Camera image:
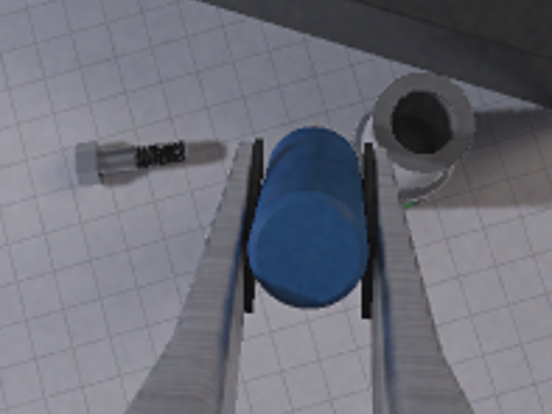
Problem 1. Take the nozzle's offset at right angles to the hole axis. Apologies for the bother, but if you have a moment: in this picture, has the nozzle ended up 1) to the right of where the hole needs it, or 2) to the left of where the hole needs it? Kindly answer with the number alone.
2
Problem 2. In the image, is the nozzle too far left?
Yes
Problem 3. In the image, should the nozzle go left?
No
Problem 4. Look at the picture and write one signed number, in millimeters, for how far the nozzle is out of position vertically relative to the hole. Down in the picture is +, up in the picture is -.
+1.0 mm
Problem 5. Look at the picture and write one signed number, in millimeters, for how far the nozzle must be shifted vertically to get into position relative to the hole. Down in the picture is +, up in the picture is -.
-1.0 mm
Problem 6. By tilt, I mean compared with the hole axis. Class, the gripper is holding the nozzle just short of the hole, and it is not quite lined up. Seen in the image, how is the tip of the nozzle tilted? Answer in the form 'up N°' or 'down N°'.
up 16.2°
